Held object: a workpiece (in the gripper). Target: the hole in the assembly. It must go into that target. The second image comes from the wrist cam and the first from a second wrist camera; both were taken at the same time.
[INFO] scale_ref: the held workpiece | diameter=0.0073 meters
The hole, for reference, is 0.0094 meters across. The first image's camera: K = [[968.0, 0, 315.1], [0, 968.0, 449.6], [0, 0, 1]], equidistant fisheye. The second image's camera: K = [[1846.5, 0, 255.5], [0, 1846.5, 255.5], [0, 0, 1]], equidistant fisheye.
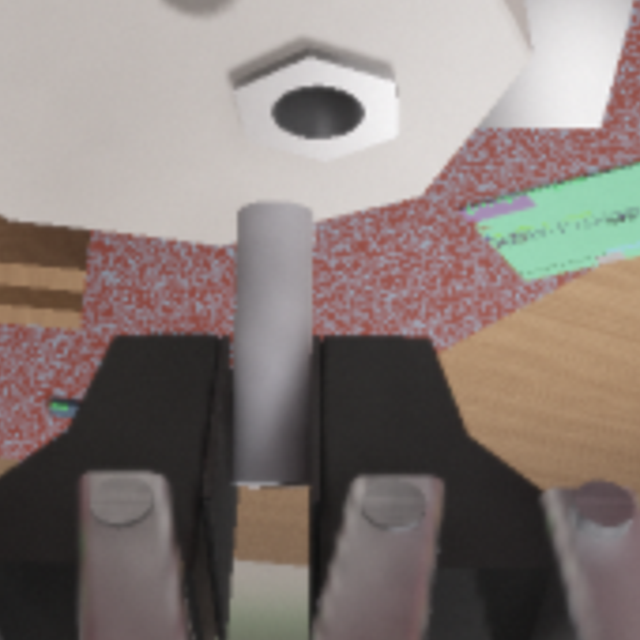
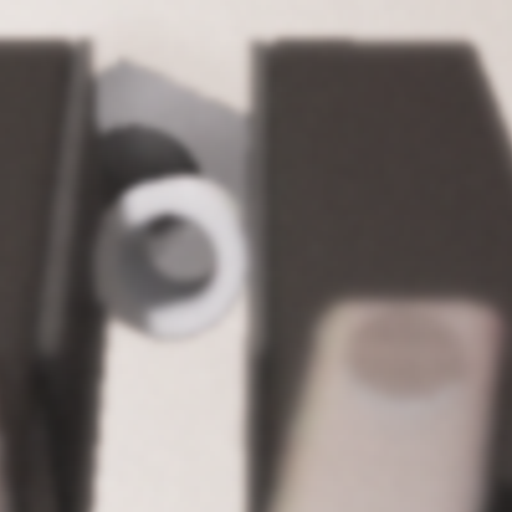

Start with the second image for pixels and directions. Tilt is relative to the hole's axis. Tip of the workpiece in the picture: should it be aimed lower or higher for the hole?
higher

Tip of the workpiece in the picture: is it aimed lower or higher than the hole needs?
lower

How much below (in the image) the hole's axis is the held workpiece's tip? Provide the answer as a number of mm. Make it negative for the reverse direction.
0.2

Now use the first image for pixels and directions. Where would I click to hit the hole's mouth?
(318, 113)

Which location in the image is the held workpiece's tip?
(275, 213)

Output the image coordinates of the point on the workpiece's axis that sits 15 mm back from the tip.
(272, 368)

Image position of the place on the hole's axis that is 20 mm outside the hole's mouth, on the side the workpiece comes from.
(316, 290)

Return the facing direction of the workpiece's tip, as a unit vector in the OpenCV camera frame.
[0.01, -1.00, 0.08]

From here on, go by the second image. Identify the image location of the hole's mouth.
(134, 193)

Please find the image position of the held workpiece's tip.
(187, 240)

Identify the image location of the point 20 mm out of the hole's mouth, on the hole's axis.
(111, 272)

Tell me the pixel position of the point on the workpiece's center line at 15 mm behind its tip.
(177, 251)

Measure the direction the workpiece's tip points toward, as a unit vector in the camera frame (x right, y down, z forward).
[0.00, -0.05, 1.00]

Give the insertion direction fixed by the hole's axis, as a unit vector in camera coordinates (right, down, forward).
[0.00, -0.25, 0.97]

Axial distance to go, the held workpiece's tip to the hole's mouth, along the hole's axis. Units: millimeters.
11.9 mm

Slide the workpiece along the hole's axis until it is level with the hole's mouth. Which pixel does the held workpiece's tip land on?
(193, 196)

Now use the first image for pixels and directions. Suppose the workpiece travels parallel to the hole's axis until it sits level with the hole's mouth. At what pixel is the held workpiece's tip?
(279, 112)
